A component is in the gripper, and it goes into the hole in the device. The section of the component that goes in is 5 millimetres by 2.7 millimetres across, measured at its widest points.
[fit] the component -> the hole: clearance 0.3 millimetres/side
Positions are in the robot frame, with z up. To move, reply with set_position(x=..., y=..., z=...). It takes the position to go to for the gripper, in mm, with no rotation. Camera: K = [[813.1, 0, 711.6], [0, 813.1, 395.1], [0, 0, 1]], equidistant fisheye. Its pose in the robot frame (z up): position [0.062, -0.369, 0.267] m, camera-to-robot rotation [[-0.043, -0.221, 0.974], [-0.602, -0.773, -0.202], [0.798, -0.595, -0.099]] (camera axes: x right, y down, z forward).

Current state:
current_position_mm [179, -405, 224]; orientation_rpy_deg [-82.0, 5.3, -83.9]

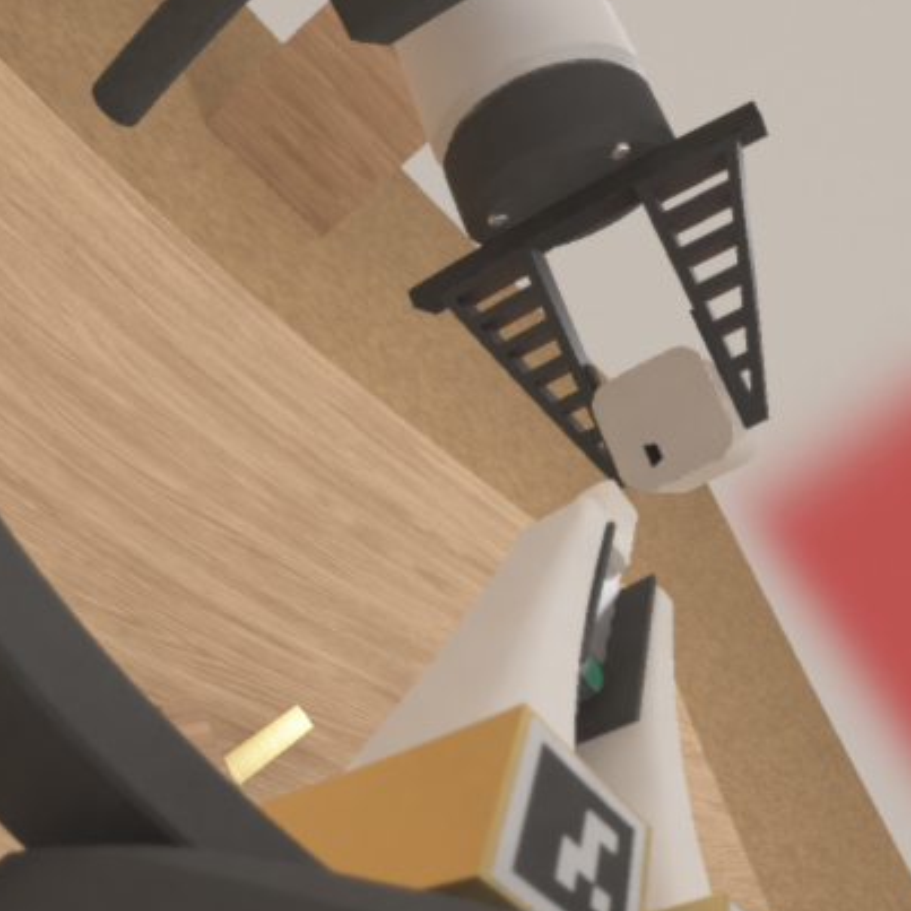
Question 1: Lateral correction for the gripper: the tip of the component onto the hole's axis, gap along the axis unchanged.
set_position(x=181, y=-400, z=229)
